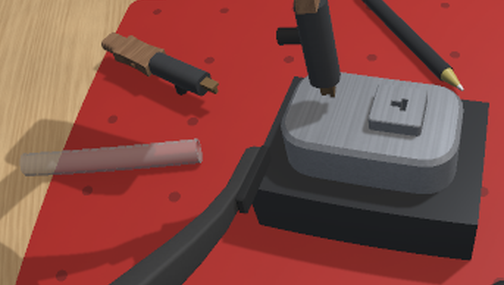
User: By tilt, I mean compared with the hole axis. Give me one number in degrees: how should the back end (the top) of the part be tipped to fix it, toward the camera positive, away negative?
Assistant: +3°
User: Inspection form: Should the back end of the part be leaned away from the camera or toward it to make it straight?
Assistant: The back end should be leaned 3° toward the camera.
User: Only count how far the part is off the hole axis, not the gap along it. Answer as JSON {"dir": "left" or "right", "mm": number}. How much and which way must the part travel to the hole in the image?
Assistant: {"dir": "right", "mm": 25.5}
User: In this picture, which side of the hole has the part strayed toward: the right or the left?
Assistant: It has strayed toward the left.
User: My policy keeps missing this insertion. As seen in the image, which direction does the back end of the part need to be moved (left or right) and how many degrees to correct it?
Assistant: Right, 4 degrees
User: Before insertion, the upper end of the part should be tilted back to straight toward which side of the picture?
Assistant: Right
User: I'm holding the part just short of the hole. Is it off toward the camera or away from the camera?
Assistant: It's off away from the camera.
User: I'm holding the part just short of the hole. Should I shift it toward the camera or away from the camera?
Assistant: I should shift it toward the camera.
